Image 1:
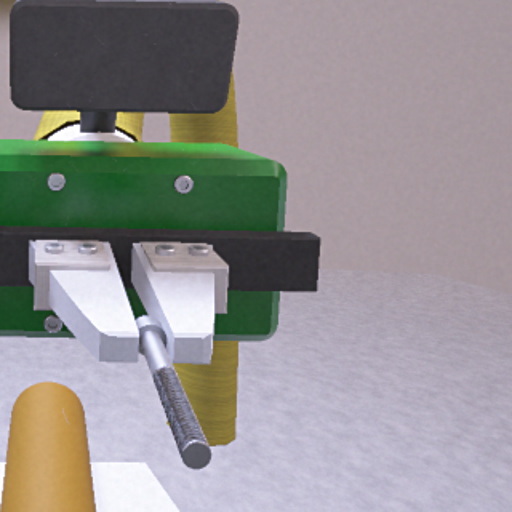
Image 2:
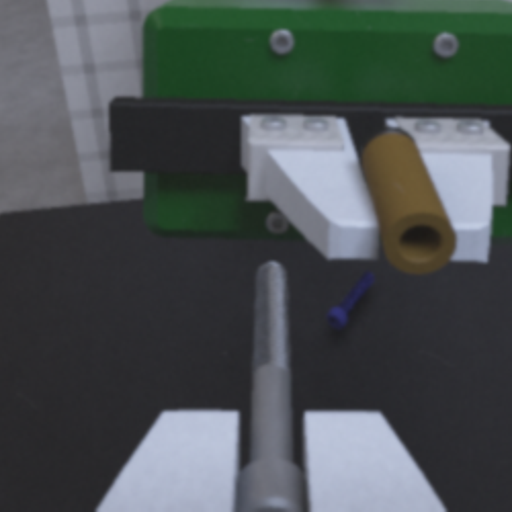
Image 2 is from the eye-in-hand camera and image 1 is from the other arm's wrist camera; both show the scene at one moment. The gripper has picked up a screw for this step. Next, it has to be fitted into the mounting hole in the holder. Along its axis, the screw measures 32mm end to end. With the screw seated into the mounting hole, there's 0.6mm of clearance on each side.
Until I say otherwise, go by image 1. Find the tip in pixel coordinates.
[196, 456]
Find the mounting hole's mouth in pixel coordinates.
[48, 417]
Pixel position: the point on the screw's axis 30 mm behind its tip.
[148, 335]
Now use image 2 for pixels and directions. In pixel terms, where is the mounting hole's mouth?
[420, 243]
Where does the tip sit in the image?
[271, 275]
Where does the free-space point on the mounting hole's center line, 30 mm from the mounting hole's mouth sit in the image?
[502, 480]
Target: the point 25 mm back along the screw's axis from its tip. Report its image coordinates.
[271, 452]
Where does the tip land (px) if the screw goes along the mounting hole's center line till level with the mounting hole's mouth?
[271, 273]
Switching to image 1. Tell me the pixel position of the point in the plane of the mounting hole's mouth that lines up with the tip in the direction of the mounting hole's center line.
[197, 457]
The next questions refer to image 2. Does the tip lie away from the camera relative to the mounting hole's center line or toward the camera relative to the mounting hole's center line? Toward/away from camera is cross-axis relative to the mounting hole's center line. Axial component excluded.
Away
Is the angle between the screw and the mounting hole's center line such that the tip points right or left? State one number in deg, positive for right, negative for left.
-0.7
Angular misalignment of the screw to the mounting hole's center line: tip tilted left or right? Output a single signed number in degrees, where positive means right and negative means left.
-0.7
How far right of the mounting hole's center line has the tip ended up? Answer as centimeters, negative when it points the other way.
-1.95
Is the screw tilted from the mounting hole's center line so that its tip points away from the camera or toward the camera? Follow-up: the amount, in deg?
Away, 3.0°
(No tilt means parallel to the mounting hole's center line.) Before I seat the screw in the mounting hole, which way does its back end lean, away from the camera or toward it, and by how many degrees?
Toward the camera, by 3.0 degrees.
